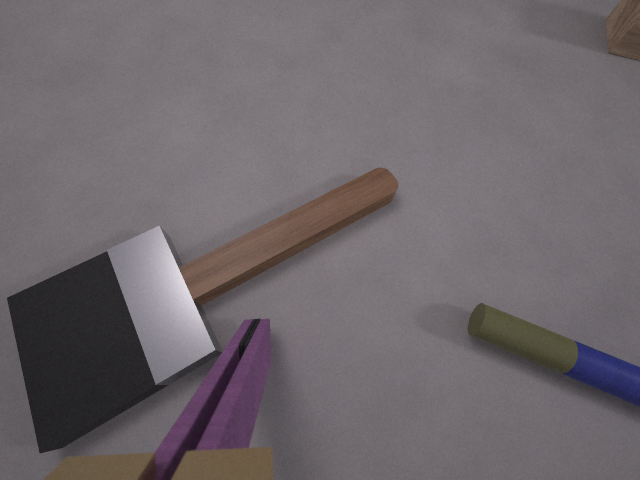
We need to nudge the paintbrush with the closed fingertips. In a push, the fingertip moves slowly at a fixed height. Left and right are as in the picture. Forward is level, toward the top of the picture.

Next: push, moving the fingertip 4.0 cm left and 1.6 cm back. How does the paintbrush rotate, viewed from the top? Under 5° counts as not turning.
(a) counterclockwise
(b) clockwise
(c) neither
b

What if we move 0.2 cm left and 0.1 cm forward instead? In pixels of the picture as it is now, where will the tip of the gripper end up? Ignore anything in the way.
(253, 339)

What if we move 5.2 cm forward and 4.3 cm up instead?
(252, 191)

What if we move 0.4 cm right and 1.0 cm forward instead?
(268, 318)

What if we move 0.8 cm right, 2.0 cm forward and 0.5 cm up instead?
(277, 295)

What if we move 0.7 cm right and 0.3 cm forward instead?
(272, 335)
